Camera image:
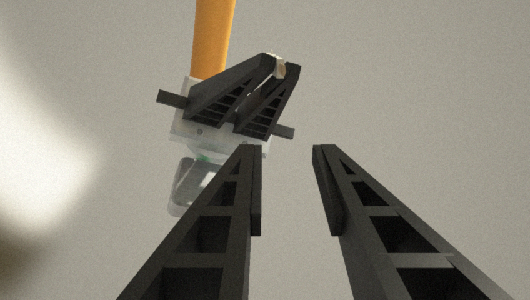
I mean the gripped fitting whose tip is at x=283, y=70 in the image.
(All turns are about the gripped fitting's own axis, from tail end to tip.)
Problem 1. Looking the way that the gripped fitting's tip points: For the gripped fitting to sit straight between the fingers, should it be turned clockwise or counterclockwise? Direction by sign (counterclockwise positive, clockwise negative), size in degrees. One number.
18.3

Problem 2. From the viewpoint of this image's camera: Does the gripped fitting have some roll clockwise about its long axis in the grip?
No

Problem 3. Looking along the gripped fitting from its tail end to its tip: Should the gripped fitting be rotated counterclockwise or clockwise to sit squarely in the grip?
Counterclockwise

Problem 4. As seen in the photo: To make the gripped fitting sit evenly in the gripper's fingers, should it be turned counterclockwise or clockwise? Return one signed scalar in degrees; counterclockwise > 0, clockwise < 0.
-18.3

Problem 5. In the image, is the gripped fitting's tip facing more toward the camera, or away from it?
Toward
